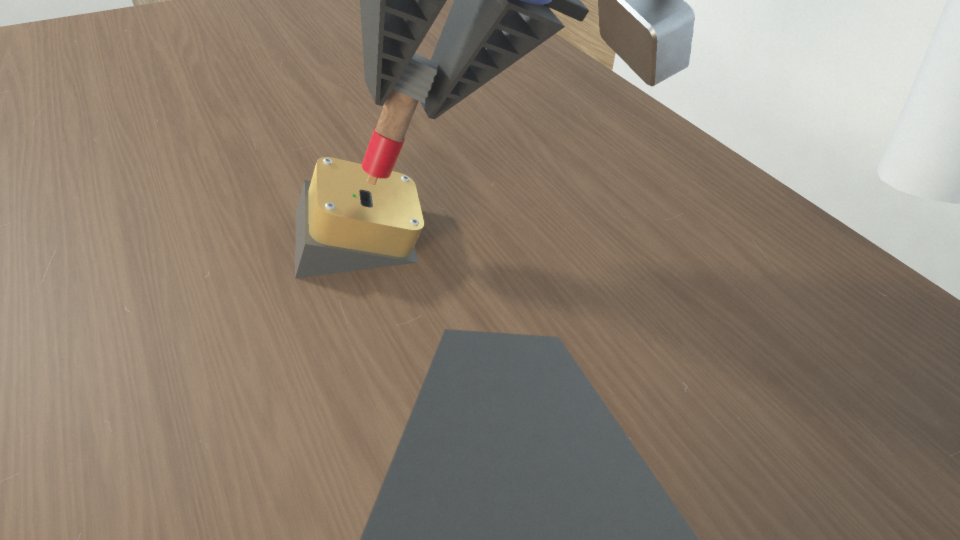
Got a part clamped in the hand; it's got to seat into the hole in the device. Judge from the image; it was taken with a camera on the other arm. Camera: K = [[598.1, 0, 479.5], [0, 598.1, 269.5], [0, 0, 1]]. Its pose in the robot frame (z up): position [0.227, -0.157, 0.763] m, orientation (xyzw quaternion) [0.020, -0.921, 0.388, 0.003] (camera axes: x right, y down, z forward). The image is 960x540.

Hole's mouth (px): (366, 198)
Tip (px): (372, 180)
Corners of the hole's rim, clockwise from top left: (360, 189), (370, 191), (372, 207), (361, 205)
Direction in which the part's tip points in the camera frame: [-0.41, 0.82, 0.40]
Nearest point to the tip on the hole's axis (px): (372, 180)
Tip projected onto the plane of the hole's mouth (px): (365, 198)

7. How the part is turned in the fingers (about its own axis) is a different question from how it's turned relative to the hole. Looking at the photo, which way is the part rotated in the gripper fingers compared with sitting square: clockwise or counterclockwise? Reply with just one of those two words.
clockwise

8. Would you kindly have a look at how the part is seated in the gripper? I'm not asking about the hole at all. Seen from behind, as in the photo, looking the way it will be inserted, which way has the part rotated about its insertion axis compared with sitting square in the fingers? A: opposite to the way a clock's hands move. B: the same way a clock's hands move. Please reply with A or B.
B

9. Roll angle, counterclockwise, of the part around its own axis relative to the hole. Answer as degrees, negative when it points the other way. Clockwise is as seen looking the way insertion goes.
-18

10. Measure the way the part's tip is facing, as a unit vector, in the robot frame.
[0.38, 0.30, -0.88]

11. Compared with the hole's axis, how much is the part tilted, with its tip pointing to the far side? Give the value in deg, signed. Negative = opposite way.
-12

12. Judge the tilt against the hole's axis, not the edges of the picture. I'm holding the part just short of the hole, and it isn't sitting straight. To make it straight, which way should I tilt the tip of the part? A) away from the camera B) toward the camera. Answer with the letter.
A

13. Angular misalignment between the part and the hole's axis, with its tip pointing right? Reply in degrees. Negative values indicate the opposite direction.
-1

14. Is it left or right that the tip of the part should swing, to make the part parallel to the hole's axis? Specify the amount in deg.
1° right

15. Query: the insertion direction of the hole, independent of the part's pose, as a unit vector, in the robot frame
[0.37, 0.09, -0.93]
